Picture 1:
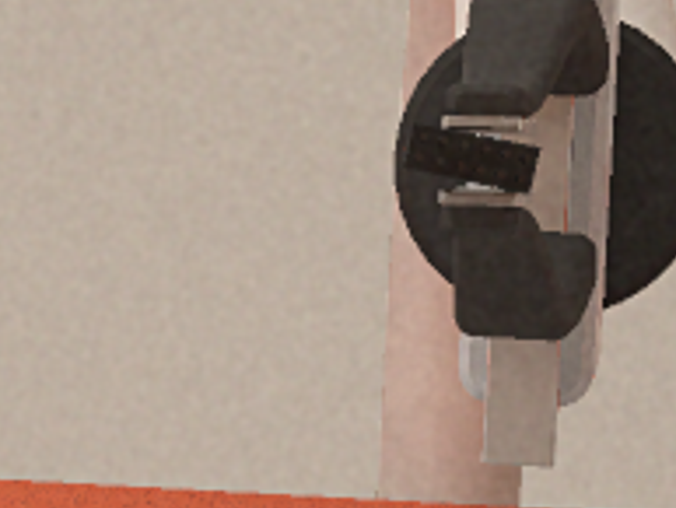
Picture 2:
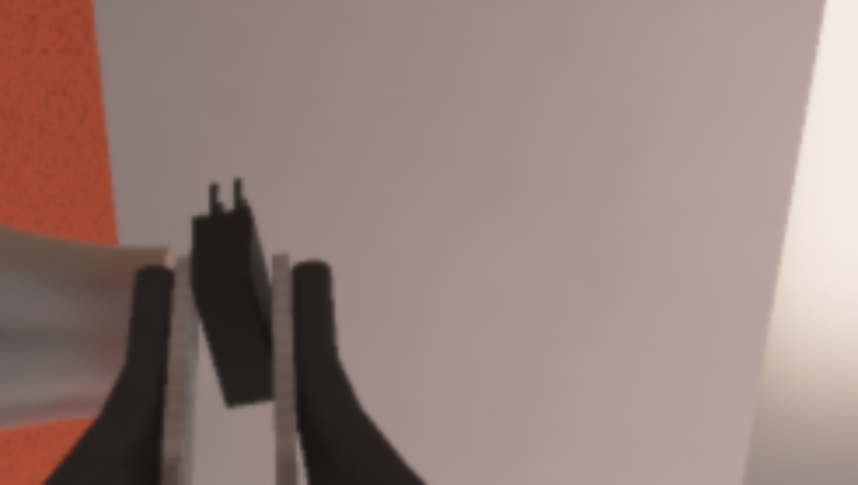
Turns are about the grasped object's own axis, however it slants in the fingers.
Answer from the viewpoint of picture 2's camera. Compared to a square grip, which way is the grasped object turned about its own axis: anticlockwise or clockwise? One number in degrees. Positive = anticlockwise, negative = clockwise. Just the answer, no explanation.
10

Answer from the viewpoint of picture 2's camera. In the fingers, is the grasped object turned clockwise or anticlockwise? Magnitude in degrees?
Anticlockwise, 10 degrees

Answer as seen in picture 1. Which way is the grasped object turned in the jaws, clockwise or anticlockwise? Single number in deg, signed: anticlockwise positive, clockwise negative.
-10
